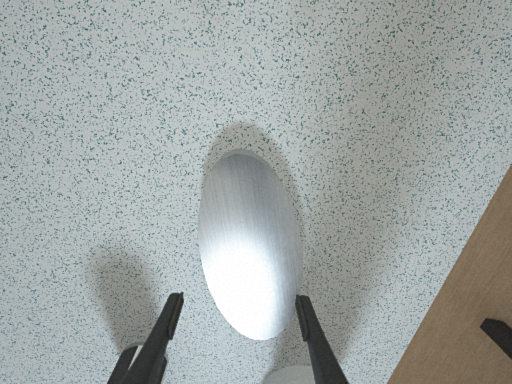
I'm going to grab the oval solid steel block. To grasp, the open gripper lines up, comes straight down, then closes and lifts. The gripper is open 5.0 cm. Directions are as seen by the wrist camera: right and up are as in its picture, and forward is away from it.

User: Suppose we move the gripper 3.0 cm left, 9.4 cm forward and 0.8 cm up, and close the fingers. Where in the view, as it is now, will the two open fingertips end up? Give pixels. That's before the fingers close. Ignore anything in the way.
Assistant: [177, 240] and [241, 242]

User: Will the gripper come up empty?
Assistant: Yes.
